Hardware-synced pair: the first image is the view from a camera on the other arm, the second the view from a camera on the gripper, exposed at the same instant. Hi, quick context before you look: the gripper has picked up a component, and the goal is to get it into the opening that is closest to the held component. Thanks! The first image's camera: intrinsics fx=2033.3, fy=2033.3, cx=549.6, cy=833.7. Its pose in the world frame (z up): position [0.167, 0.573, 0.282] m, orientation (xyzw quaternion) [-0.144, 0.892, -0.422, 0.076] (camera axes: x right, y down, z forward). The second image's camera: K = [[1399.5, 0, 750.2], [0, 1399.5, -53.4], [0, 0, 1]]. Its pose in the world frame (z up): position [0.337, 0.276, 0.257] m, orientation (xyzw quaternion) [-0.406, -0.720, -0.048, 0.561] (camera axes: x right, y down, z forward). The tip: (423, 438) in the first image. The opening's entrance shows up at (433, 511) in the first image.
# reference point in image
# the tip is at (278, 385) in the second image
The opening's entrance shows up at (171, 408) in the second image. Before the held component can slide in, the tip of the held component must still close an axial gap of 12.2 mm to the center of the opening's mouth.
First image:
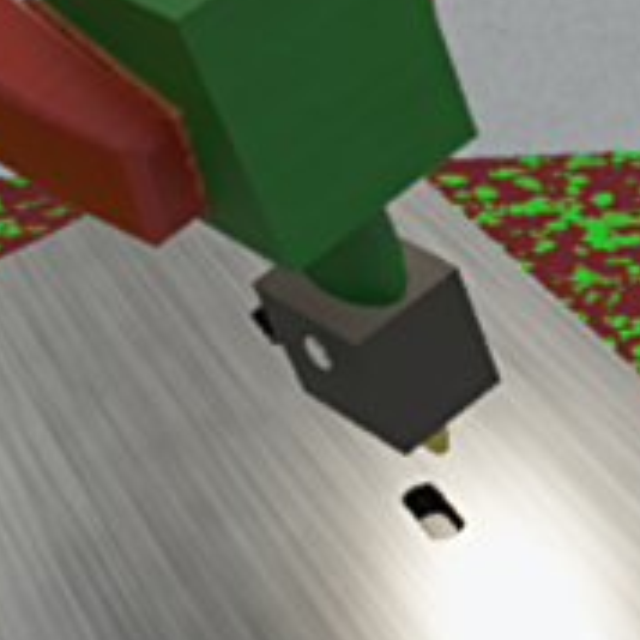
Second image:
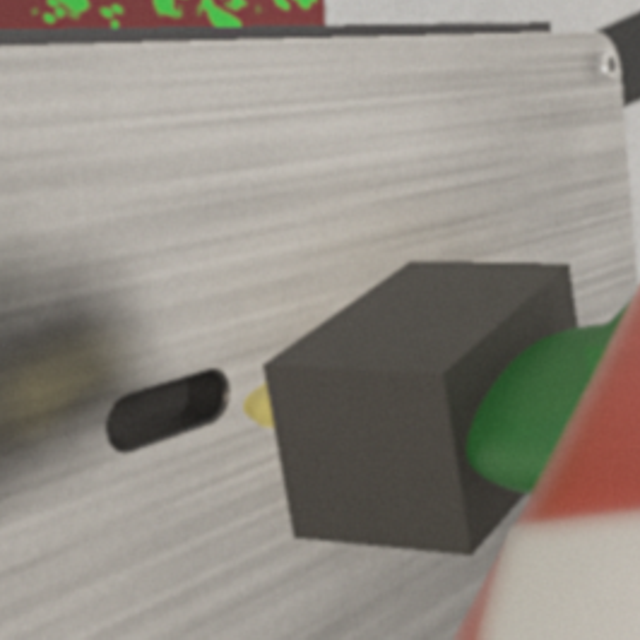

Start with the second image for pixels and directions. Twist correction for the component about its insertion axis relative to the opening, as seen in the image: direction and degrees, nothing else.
clockwise 13°
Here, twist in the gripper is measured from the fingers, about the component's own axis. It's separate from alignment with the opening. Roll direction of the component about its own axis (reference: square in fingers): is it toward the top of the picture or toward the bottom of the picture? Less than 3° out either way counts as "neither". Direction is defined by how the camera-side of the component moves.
neither
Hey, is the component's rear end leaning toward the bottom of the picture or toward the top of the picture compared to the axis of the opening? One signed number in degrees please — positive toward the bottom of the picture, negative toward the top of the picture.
2
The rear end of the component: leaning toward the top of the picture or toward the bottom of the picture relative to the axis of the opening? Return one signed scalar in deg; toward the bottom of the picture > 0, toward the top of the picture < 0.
2
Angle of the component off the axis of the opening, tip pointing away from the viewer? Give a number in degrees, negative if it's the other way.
-5
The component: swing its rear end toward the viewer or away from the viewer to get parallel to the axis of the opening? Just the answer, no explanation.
Toward
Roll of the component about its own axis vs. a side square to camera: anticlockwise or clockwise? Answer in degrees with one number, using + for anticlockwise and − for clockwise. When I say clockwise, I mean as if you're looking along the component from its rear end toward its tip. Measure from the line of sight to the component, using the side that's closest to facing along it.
29
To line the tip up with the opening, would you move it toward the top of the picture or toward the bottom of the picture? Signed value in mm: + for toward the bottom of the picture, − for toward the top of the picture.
2.4
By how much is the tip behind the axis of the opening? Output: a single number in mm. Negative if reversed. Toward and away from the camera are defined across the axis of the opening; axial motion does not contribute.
1.2
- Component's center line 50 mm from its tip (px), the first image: (281, 111)
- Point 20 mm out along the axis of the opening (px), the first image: (387, 391)
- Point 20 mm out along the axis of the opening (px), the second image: (330, 411)
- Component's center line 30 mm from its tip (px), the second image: (555, 400)
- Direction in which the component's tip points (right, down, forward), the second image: [-0.94, 0.06, 0.34]
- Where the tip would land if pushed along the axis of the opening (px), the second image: (184, 384)
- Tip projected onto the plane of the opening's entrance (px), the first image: (451, 511)
